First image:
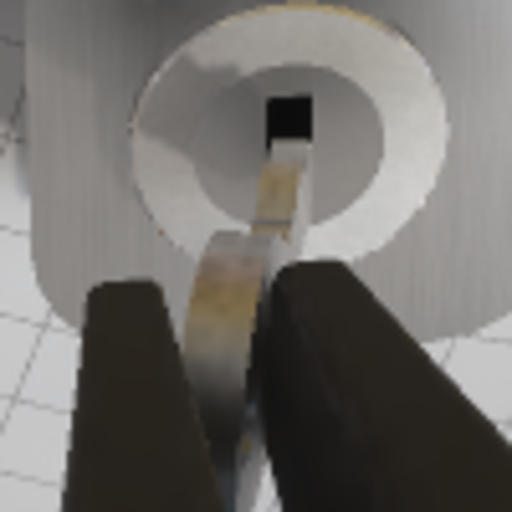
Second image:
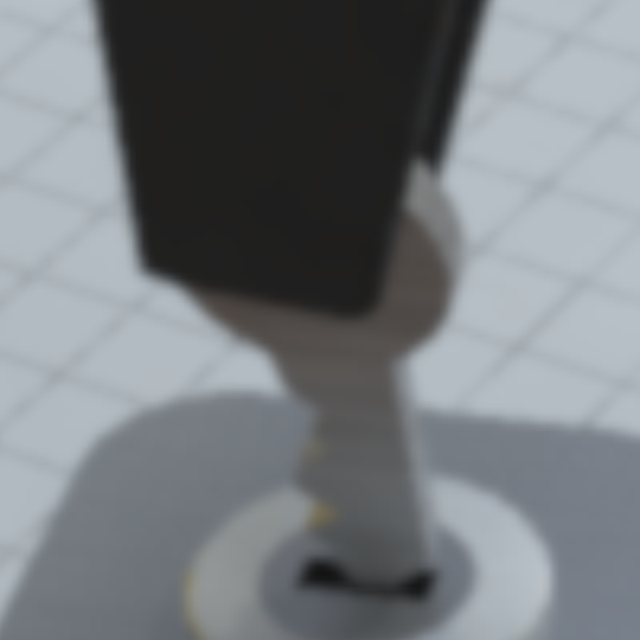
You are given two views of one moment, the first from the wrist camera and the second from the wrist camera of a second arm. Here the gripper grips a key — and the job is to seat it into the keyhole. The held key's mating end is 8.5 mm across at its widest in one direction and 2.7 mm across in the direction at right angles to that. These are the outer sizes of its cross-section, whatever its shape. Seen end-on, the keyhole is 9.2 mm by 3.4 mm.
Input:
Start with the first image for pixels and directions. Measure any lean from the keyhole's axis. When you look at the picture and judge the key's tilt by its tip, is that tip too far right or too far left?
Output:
The tip is too far right.
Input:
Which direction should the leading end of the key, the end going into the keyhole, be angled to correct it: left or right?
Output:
left
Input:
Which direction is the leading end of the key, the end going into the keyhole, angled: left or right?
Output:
right
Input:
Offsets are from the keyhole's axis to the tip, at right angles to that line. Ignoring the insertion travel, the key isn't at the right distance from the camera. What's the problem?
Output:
It's too far from the camera.
